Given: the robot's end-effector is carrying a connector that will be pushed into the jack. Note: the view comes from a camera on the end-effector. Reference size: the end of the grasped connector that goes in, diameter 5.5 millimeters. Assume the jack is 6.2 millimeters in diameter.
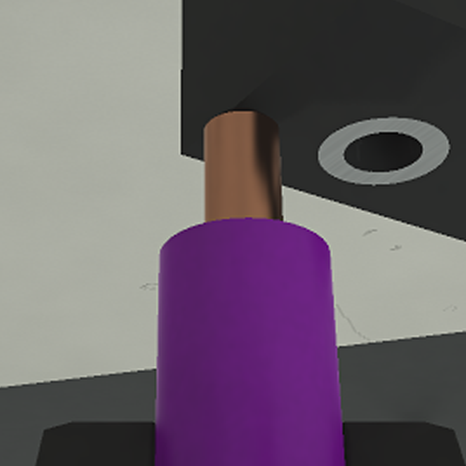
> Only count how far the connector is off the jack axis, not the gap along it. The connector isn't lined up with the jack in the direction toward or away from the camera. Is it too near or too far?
Too near
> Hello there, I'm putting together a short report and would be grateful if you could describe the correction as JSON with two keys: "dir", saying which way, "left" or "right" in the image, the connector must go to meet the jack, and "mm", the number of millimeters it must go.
{"dir": "right", "mm": 10.6}
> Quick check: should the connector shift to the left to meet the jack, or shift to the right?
It should shift to the right.
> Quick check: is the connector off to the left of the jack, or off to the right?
It's off to the left.
